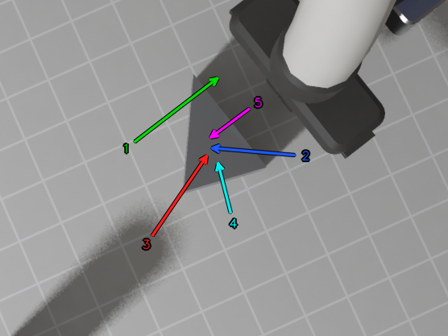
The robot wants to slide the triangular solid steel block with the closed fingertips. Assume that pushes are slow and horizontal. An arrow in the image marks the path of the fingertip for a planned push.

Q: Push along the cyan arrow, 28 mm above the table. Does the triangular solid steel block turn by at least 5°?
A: No.
